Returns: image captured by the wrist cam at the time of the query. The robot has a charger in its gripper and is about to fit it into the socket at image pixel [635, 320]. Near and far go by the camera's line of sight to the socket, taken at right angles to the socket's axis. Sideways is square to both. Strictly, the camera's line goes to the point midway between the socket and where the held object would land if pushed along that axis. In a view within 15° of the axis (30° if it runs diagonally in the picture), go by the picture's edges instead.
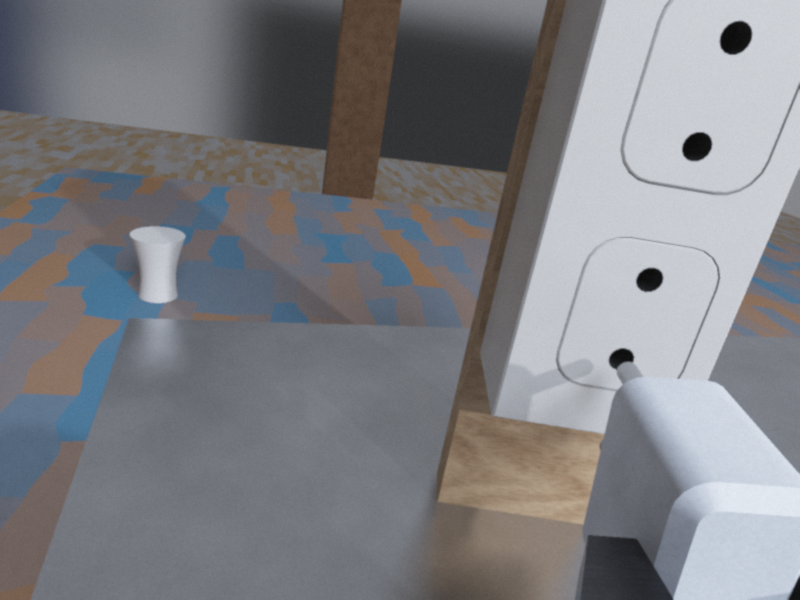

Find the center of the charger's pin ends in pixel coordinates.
(617, 408)

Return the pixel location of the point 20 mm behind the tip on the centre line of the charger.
(649, 469)

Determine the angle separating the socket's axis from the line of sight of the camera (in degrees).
31.5

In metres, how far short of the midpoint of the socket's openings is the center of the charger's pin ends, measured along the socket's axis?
0.006 m

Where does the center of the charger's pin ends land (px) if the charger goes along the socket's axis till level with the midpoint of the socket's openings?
(608, 392)

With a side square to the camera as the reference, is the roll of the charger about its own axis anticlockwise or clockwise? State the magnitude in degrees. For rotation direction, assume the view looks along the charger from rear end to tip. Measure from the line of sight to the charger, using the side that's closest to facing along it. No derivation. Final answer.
33.9° clockwise

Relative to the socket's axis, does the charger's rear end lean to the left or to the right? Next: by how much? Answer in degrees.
0.0°

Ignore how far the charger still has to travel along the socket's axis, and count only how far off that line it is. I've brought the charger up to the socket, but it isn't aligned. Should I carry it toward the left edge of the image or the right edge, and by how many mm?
The right edge, 13 mm

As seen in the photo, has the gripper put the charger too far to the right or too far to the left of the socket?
It has put it too far to the left.

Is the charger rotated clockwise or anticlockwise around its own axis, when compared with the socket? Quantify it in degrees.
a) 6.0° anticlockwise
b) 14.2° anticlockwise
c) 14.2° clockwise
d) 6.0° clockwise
a

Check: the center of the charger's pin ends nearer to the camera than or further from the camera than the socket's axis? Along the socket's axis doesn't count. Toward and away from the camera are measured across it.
Further
